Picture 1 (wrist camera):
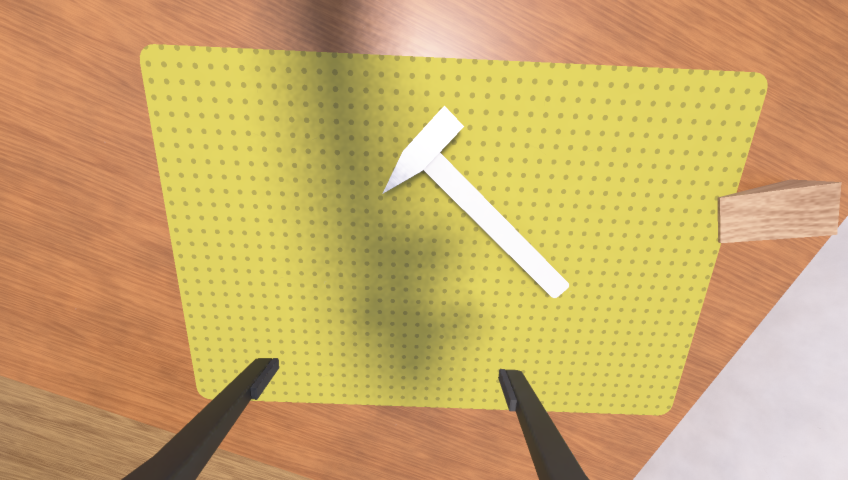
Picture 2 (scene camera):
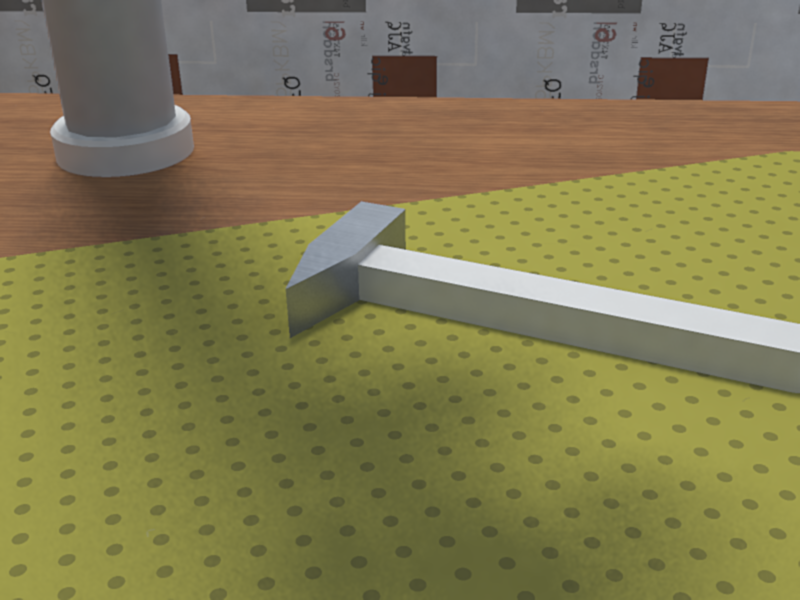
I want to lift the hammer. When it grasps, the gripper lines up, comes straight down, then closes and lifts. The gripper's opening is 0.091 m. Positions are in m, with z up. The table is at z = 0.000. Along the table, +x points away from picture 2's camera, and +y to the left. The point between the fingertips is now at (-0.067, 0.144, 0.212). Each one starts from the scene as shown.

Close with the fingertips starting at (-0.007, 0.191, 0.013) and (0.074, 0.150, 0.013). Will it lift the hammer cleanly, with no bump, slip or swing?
No.

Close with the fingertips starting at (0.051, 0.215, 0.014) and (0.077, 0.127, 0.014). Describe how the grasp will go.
A finger catches its edge, and pushes it aside.
